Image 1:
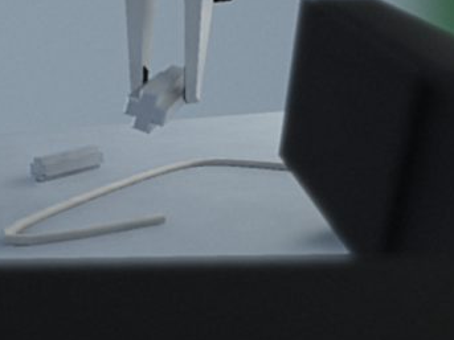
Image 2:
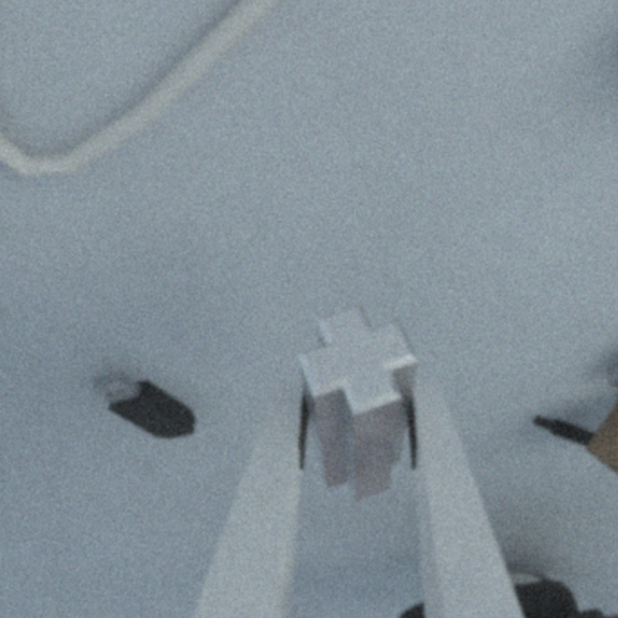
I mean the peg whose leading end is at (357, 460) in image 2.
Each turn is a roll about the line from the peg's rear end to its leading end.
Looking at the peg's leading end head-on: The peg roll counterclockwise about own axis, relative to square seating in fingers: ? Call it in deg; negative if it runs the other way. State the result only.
-21

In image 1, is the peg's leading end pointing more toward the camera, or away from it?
Toward

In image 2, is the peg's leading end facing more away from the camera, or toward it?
Away

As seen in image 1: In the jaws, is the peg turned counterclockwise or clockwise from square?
Clockwise
